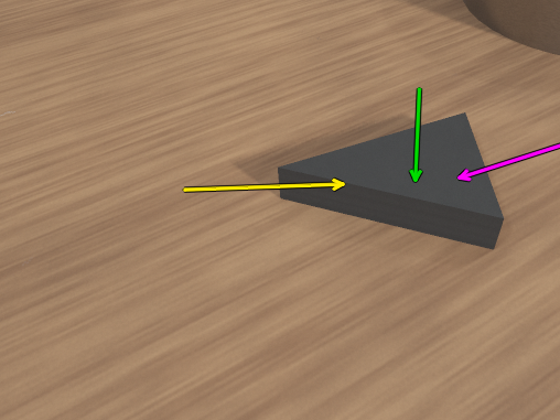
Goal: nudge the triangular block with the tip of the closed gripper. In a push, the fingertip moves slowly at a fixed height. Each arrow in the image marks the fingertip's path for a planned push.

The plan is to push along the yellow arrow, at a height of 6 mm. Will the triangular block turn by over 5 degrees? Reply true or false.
false
